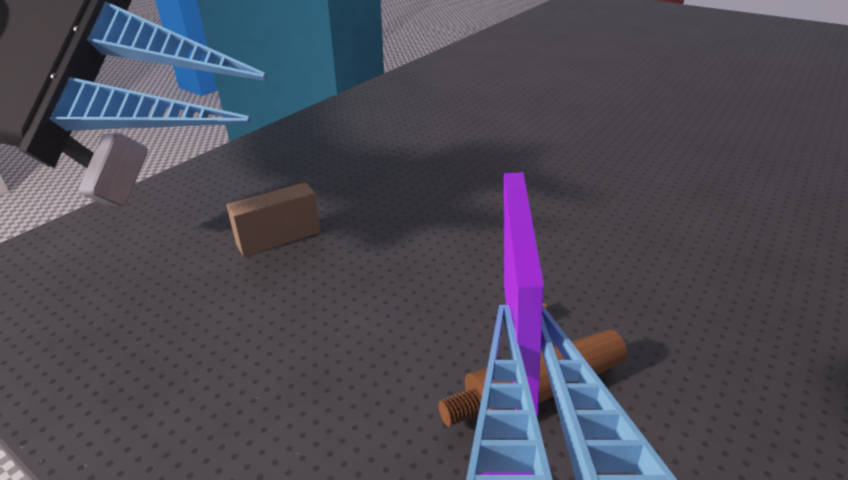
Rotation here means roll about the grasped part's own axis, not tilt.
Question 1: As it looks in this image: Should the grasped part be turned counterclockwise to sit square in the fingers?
No
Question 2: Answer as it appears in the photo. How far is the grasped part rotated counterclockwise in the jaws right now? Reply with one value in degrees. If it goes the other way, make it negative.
5
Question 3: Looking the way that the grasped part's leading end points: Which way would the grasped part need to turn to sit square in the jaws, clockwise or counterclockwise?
Clockwise
